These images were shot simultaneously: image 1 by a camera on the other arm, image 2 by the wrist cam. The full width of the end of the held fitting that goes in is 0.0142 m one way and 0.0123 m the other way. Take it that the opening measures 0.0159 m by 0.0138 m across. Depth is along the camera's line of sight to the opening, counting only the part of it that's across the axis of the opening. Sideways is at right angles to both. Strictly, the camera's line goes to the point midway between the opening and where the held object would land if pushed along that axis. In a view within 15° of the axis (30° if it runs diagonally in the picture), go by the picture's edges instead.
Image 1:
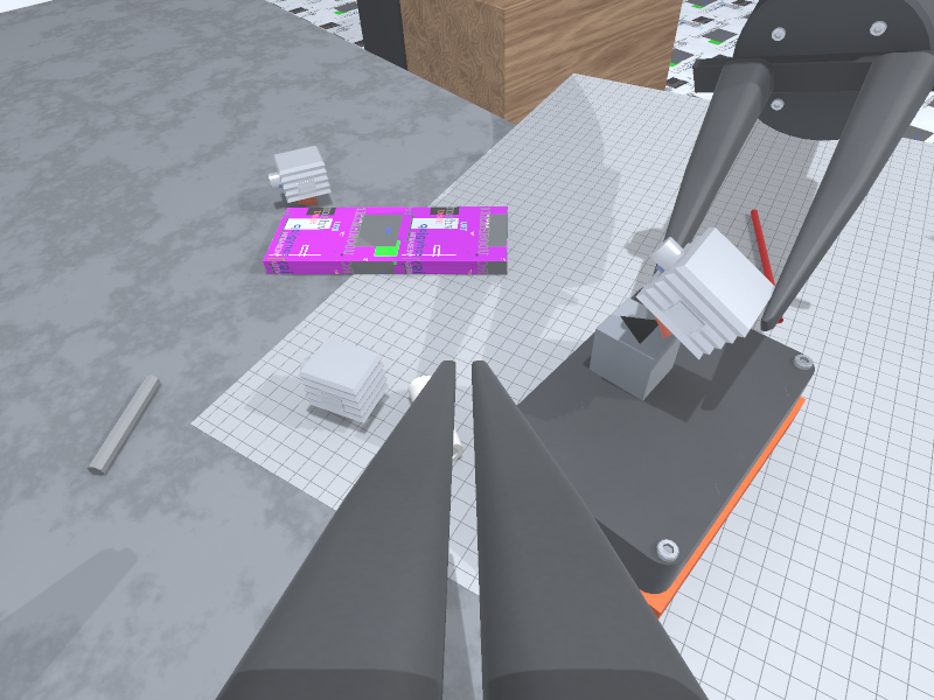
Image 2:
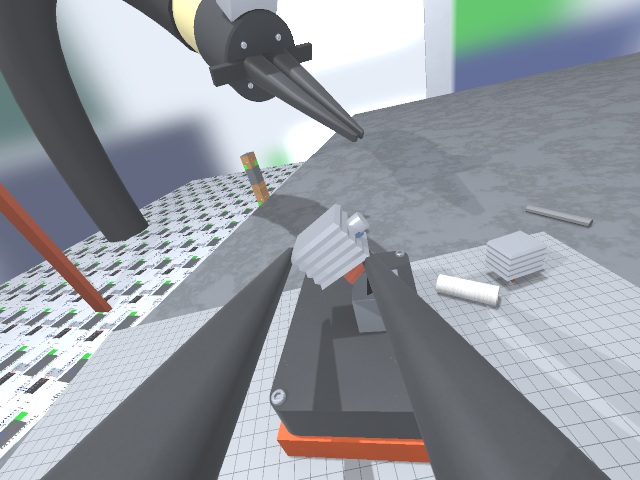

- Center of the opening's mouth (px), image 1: (640, 326)
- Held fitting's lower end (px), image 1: (664, 318)
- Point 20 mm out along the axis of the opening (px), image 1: (650, 286)
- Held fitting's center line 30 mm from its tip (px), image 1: (725, 281)
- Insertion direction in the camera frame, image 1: [0.04, 0.68, 0.73]
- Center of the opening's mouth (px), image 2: (375, 284)
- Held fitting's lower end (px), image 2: (357, 272)
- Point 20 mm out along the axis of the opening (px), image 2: (370, 253)
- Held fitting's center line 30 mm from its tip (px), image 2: (317, 234)
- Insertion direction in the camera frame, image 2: [0.22, 0.84, 0.50]
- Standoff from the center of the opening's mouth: 9.3 mm
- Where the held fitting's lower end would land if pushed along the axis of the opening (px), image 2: (360, 285)
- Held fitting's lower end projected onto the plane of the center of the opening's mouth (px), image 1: (659, 336)
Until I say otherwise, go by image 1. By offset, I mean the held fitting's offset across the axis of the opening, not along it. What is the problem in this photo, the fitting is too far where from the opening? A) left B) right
B
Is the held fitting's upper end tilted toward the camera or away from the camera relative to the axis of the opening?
Toward
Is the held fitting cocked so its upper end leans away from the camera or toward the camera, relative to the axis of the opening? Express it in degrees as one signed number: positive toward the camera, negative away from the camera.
12
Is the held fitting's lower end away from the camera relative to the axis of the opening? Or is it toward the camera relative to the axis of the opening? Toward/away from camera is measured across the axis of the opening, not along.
Toward
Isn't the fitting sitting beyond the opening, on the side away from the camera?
No
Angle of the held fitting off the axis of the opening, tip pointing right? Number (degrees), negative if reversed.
-28
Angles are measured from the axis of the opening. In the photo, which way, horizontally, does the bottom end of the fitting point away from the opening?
Left
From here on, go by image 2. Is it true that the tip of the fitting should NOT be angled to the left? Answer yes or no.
no
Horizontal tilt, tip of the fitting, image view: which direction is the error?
Right
